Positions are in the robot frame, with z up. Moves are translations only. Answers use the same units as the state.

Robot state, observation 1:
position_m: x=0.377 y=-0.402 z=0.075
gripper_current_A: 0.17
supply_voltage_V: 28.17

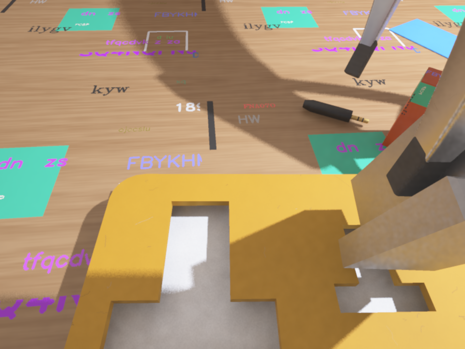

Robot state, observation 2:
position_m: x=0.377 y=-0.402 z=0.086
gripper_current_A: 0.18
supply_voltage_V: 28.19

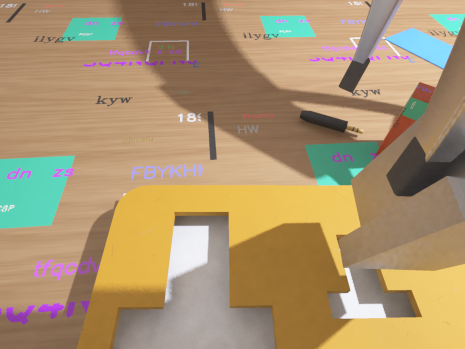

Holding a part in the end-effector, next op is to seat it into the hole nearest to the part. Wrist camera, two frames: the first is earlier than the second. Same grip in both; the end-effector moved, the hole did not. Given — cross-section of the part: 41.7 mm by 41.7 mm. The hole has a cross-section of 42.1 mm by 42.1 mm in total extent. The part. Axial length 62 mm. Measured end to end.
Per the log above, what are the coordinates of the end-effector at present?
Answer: x=0.377 y=-0.402 z=0.086
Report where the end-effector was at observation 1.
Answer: x=0.377 y=-0.402 z=0.075
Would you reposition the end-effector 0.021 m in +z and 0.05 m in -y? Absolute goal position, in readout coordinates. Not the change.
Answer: x=0.377 y=-0.452 z=0.107
